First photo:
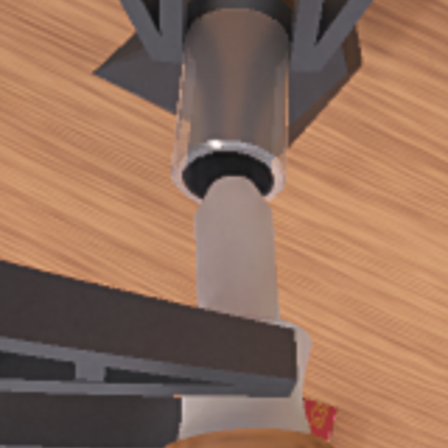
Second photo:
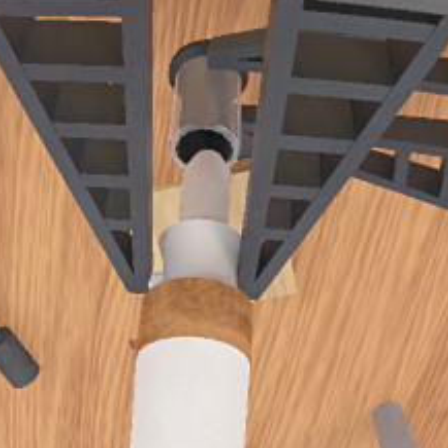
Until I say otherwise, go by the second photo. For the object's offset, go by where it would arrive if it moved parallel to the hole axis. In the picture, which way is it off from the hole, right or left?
right
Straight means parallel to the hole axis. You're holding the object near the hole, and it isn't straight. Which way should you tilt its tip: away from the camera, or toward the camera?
away
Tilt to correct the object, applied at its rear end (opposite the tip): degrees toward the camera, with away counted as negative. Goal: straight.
5°
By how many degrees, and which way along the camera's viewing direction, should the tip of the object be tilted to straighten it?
5° away from the camera
